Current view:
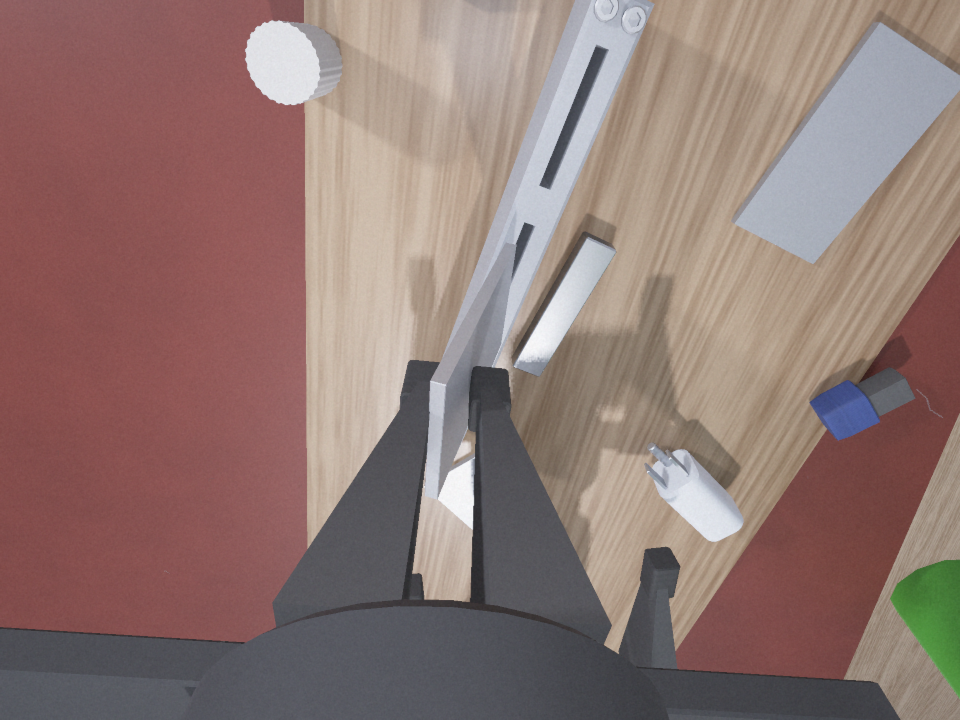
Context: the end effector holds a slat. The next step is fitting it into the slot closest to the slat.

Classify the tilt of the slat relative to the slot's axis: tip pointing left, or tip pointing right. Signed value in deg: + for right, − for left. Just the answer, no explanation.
+16

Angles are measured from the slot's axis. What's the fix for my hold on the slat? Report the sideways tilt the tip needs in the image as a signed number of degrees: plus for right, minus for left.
-16°

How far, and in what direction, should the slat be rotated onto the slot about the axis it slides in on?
13 degrees clockwise

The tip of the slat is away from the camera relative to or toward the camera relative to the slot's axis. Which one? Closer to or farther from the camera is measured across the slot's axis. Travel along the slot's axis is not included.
Away

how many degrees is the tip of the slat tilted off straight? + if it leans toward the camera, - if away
+4°

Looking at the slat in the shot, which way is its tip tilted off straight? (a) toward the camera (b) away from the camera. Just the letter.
a
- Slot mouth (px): (507, 278)
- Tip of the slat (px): (503, 296)
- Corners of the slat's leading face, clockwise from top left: (505, 242), (516, 244), (501, 344), (491, 341)
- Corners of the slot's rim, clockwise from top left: (524, 222), (535, 226), (492, 328), (482, 324)
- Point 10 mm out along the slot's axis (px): (509, 289)
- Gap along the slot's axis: 5 mm
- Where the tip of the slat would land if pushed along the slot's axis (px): (502, 290)
